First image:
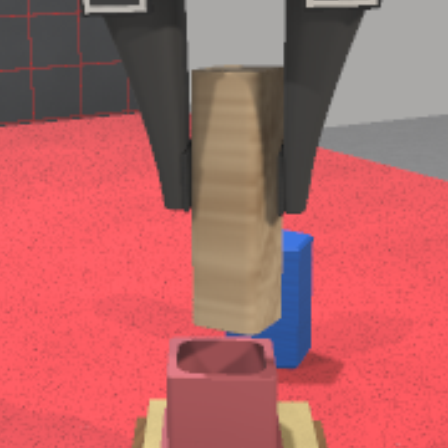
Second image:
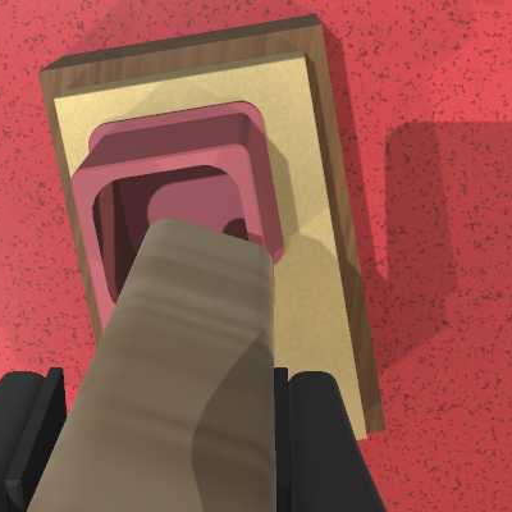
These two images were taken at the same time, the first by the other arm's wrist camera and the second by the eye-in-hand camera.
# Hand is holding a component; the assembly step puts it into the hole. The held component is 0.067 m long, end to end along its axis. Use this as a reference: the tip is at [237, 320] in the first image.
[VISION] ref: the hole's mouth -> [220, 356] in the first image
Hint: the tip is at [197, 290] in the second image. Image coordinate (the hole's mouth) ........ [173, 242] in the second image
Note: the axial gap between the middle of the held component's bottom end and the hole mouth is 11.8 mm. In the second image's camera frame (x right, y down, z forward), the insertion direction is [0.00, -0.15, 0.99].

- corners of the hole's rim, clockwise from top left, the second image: [85, 183], [234, 159], [259, 300], [114, 323]
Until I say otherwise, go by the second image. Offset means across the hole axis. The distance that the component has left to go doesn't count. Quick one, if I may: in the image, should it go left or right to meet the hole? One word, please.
left
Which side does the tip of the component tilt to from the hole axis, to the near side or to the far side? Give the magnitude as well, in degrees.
far side, 1 degree
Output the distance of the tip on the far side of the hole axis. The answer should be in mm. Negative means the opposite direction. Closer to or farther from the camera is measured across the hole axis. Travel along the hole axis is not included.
1.4
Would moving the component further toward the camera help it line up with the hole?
Yes
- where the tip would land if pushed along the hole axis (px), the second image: [203, 258]
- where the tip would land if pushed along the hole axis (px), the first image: [236, 361]
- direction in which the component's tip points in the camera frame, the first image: [0.03, 0.97, 0.23]
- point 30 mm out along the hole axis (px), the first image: [220, 252]
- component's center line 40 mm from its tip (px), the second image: [161, 457]
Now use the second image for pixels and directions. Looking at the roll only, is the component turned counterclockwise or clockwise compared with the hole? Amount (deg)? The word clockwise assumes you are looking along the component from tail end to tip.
clockwise, 27 degrees
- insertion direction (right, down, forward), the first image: [0.04, 0.97, 0.25]
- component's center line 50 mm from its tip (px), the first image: [237, 136]
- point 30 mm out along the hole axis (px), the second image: [146, 334]
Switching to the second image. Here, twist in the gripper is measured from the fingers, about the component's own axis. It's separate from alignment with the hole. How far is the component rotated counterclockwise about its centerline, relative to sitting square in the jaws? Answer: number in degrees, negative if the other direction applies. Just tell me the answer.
-18
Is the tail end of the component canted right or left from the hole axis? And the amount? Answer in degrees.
0 degrees
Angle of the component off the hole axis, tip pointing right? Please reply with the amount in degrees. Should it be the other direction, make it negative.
0
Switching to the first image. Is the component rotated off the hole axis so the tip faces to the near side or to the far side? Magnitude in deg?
near side, 1 degree
